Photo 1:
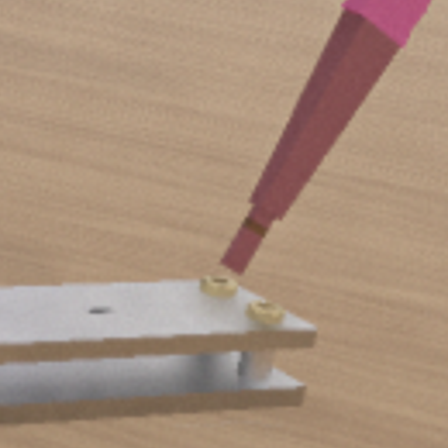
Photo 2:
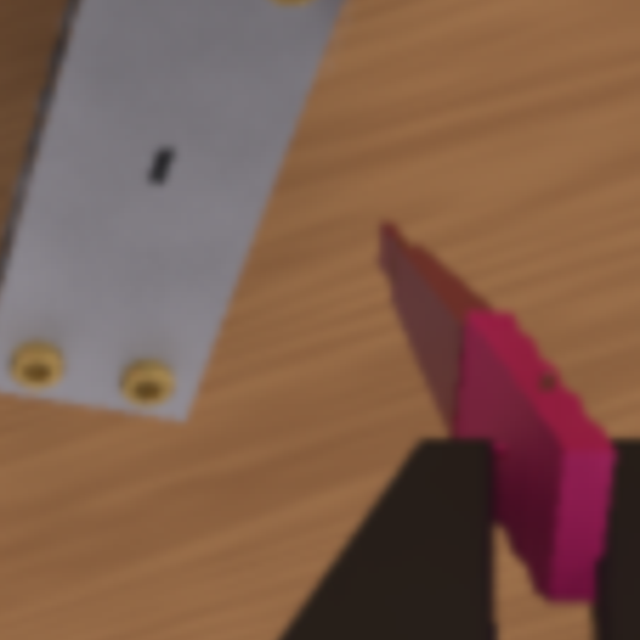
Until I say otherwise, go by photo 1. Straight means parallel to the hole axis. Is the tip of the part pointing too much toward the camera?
Yes
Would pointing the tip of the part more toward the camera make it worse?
Yes
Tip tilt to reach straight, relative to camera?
16° away from the camera.
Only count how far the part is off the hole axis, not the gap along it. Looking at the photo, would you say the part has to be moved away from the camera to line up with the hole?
Yes
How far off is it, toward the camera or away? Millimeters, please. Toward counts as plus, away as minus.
+12 mm
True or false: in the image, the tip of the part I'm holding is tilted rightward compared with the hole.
False
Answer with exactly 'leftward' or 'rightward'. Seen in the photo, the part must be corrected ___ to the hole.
leftward
